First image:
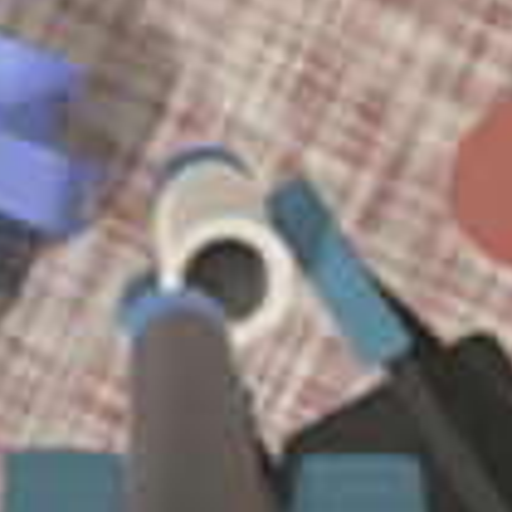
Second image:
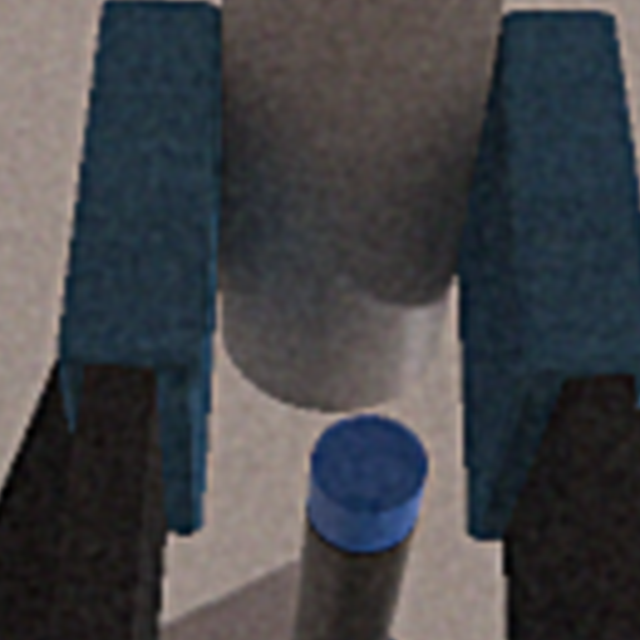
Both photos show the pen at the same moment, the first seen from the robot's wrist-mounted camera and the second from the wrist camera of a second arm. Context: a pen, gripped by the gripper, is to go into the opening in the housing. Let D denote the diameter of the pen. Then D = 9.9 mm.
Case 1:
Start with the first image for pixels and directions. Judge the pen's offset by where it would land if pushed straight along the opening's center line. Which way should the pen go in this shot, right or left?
It should go right.

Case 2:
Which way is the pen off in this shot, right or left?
It's off to the left.

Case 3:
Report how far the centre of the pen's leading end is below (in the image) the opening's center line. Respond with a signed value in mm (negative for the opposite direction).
-0.7
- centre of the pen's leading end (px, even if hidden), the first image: [180, 334]
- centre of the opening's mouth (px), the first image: [227, 281]
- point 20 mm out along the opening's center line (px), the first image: [237, 323]
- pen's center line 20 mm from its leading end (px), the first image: [184, 390]
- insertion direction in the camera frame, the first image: [0.05, -0.08, 1.00]
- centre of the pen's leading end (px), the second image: [370, 457]
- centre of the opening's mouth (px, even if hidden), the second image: [331, 319]
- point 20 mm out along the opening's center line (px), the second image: [317, 454]
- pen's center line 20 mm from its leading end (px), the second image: [354, 555]
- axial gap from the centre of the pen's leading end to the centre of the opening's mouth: 27.5 mm
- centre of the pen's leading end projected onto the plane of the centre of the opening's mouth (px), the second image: [399, 275]
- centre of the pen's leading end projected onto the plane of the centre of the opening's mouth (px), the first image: [174, 275]
